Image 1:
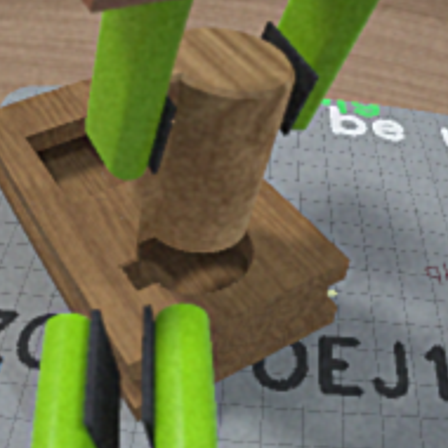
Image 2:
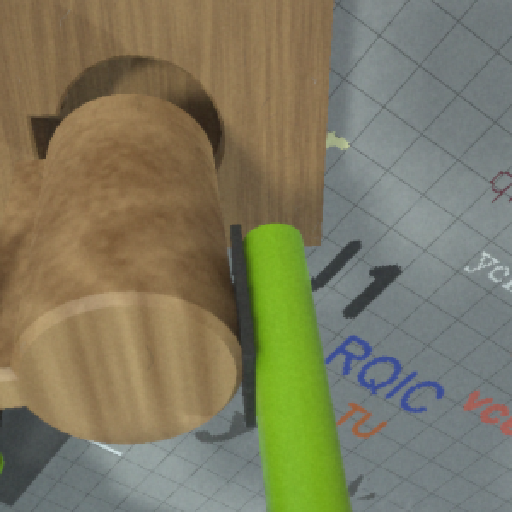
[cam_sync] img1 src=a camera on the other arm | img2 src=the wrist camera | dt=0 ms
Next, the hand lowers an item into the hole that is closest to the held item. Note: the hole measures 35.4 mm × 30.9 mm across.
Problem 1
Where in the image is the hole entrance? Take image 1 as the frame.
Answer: (194, 249)
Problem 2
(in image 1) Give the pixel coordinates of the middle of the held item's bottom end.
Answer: (193, 214)
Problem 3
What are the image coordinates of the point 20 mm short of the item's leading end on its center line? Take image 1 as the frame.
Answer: (206, 154)
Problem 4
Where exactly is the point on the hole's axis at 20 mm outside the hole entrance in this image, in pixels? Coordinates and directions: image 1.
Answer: (195, 192)
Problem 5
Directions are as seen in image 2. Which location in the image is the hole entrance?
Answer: (139, 139)
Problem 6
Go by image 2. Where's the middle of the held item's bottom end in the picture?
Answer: (131, 165)
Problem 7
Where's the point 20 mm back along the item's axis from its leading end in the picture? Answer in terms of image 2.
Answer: (130, 239)
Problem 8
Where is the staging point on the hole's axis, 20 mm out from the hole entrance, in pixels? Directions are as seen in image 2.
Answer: (125, 191)
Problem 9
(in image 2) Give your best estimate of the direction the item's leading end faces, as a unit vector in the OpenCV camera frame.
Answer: [-0.07, -0.66, 0.75]
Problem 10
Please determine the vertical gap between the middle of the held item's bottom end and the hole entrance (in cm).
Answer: 1.21
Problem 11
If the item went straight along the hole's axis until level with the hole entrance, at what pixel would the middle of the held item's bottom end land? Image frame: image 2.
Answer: (139, 135)
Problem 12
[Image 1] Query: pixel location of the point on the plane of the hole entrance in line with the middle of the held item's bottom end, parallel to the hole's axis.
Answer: (193, 248)
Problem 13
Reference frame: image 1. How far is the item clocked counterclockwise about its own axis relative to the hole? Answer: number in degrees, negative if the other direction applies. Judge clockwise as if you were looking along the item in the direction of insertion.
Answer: 1
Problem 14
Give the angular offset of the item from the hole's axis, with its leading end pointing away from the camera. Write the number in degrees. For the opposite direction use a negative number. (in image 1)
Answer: 4
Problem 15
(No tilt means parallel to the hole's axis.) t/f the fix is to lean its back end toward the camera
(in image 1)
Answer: false
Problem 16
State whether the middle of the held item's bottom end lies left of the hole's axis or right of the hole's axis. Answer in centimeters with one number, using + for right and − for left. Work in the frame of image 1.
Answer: -0.03
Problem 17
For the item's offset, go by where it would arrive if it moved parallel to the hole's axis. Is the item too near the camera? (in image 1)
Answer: No
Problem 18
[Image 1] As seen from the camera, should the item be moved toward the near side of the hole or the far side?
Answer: near
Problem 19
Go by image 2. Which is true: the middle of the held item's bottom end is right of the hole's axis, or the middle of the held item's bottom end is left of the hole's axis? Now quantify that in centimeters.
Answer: 0.02 cm left
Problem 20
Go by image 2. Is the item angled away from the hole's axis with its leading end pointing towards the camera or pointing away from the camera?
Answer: towards
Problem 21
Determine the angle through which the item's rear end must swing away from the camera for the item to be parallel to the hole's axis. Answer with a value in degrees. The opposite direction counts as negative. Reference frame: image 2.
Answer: -5
